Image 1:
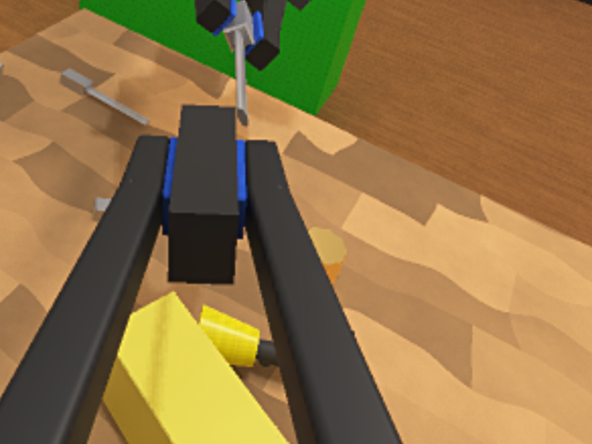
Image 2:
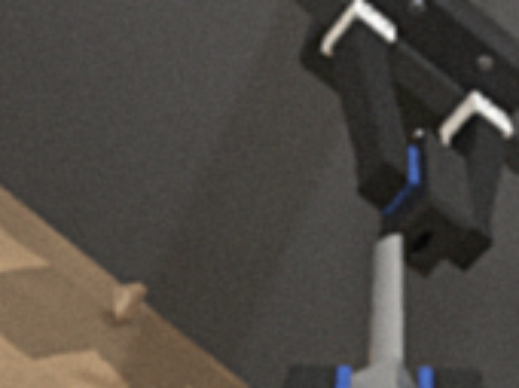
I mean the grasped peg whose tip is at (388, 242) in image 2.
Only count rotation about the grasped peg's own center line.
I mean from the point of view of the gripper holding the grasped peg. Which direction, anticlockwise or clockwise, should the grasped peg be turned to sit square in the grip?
clockwise
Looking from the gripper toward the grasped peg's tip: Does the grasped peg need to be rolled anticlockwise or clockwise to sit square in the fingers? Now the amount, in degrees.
clockwise, 29°
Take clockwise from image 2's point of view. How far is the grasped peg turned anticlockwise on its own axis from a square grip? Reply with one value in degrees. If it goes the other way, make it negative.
29
